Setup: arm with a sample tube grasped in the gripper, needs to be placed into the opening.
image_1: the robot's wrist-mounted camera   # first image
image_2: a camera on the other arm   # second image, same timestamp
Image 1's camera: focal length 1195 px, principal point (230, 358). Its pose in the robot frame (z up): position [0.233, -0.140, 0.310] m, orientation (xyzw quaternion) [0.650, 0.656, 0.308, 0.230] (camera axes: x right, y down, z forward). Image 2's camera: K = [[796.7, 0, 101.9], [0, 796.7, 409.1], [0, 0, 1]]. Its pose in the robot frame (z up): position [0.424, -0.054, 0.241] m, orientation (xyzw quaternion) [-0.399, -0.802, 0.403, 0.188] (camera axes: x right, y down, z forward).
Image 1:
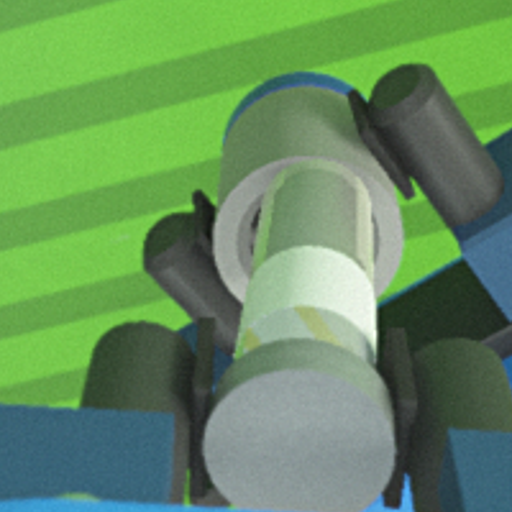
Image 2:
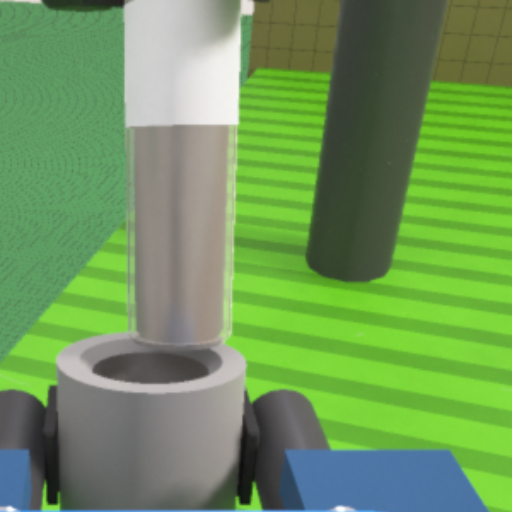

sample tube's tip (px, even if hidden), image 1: (316, 208)
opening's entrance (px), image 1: (307, 244)
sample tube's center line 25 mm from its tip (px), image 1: (310, 285)
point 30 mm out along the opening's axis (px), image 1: (313, 352)
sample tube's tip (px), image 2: (178, 339)
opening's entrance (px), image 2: (150, 358)
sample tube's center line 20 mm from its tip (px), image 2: (180, 203)
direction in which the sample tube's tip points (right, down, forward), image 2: [0.02, 0.95, 0.31]
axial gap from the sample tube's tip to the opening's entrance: 1.5 mm
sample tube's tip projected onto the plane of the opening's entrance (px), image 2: (178, 348)
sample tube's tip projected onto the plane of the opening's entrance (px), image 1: (316, 204)
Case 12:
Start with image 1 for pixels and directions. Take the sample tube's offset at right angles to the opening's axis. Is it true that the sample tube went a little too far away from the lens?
No
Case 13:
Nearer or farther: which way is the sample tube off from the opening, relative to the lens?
Nearer
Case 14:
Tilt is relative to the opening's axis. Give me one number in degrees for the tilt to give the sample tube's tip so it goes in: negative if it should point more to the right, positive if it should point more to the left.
+3°
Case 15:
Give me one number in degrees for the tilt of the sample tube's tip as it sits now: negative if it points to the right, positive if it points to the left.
-3°
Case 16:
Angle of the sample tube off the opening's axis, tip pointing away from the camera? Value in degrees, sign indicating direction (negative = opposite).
3
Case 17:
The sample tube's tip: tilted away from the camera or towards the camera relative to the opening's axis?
away
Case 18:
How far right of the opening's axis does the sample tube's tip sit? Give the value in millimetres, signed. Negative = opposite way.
1.5
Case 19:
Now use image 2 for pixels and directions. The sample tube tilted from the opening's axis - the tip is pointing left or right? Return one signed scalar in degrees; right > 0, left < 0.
2
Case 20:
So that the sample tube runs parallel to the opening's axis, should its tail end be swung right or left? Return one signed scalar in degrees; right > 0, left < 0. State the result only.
2
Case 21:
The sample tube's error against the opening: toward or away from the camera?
Away
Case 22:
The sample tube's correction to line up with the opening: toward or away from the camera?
Toward
